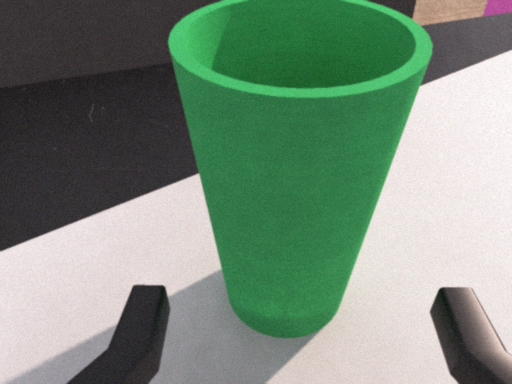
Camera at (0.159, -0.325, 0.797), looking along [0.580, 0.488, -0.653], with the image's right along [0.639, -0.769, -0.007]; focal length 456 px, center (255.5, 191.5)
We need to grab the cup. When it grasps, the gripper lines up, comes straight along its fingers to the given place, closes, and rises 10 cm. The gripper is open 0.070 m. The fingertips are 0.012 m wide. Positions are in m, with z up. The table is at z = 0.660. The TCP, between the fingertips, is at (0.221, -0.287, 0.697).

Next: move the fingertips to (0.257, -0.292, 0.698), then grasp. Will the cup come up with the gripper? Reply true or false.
false

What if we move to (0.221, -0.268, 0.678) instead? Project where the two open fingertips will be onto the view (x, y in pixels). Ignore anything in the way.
(135, 303) and (360, 305)

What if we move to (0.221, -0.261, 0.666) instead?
(127, 313) and (335, 315)

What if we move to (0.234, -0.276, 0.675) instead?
(182, 299) and (398, 300)

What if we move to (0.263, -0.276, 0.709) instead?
(239, 170) and (464, 171)
